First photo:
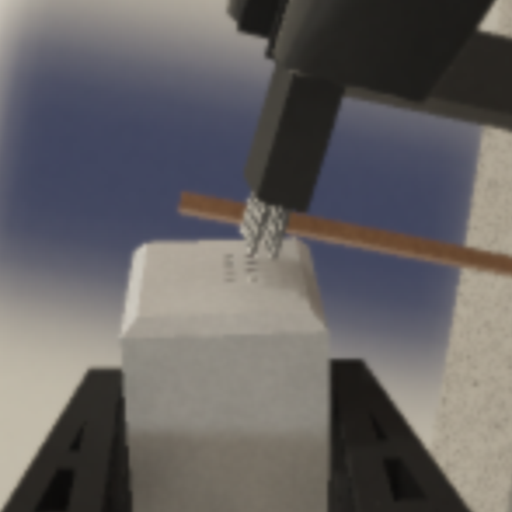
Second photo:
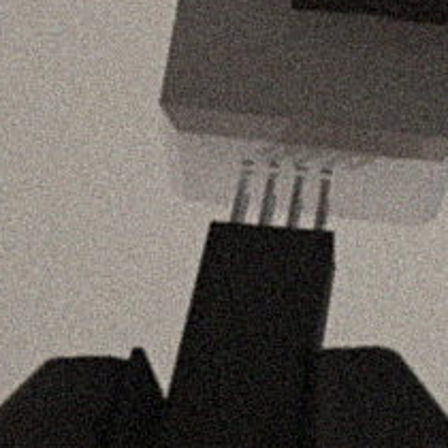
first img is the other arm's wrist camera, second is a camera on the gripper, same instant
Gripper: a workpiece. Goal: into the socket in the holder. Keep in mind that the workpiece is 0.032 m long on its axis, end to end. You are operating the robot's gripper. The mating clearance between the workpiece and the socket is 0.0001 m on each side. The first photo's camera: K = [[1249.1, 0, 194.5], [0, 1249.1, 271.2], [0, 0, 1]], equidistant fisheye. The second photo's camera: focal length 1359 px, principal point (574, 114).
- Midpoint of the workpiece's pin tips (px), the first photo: (258, 245)
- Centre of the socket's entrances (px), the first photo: (240, 267)
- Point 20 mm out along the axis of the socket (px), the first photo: (235, 100)
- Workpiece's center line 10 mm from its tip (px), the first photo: (282, 165)
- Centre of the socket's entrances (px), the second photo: (286, 172)
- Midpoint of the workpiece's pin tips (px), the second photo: (285, 190)
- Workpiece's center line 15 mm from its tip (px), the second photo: (258, 322)
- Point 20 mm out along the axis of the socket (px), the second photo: (258, 375)
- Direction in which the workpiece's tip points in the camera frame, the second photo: [0.02, -0.74, 0.68]
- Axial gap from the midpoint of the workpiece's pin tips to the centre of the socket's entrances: 2.7 mm
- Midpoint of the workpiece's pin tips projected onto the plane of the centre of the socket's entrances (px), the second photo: (289, 164)
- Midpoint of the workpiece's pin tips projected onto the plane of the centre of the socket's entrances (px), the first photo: (258, 267)
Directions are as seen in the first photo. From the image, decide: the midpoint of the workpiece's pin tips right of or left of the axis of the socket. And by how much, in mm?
2.1 mm right
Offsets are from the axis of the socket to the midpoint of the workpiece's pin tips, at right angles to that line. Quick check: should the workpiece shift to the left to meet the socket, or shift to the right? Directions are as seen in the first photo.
It should shift to the left.
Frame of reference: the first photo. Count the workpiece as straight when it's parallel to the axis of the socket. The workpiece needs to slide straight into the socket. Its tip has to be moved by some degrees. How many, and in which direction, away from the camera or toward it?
3 degrees, away from the camera.
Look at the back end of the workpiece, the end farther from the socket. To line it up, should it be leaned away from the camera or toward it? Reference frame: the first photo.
Toward it
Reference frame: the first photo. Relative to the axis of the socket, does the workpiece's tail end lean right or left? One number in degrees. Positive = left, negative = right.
-18
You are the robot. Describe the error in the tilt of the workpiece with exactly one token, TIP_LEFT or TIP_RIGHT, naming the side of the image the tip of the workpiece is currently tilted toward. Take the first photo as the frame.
TIP_LEFT
